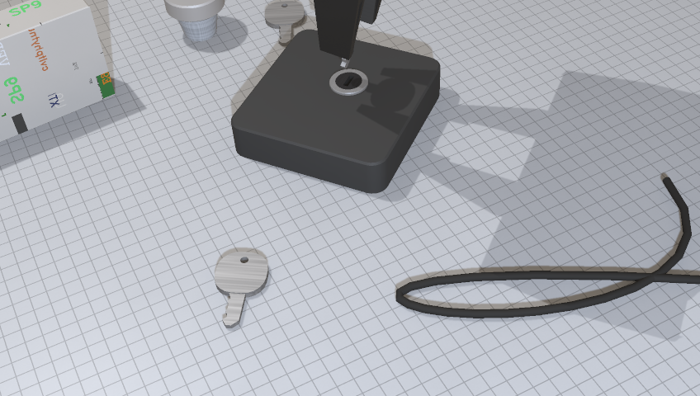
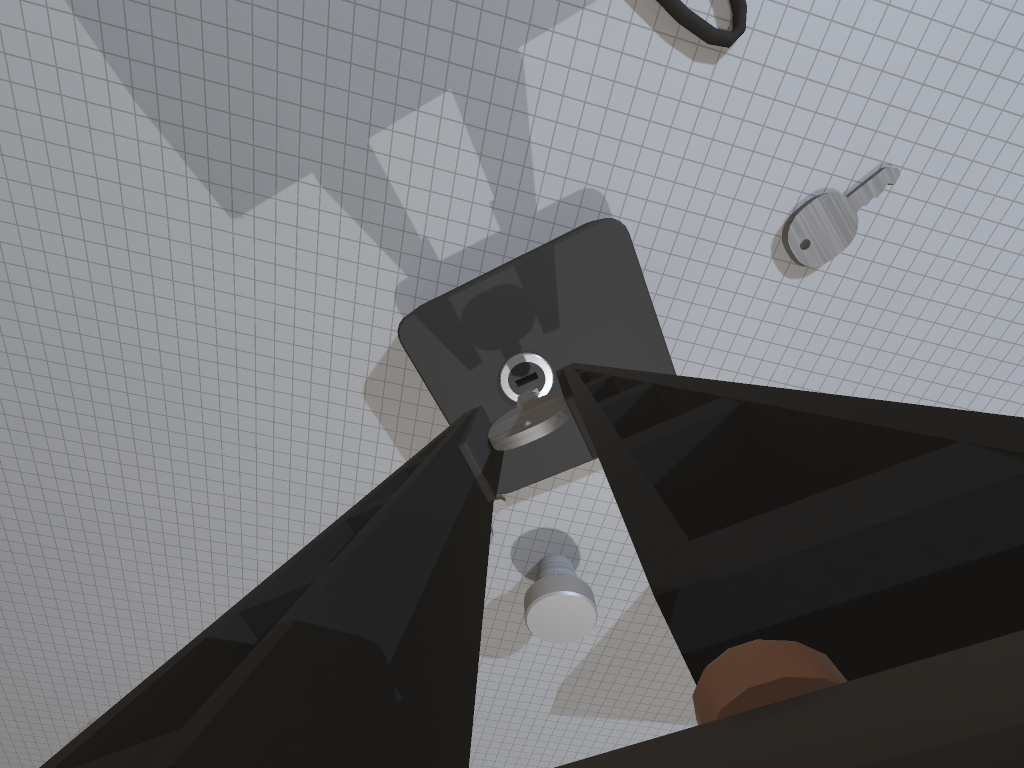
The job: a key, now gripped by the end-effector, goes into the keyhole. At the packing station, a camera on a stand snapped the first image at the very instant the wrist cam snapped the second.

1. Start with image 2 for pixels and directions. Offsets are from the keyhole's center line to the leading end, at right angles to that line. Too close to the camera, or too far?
Too far.

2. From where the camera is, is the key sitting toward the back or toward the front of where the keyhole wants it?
back

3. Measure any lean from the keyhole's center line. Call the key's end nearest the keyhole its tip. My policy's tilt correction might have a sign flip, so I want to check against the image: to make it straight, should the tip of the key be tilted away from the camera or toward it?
The tip should be tilted toward the camera.

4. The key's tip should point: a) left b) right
a

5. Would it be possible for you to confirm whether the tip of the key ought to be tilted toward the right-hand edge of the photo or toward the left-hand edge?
It ought to be tilted toward the left-hand edge.

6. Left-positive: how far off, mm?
-0.6 mm
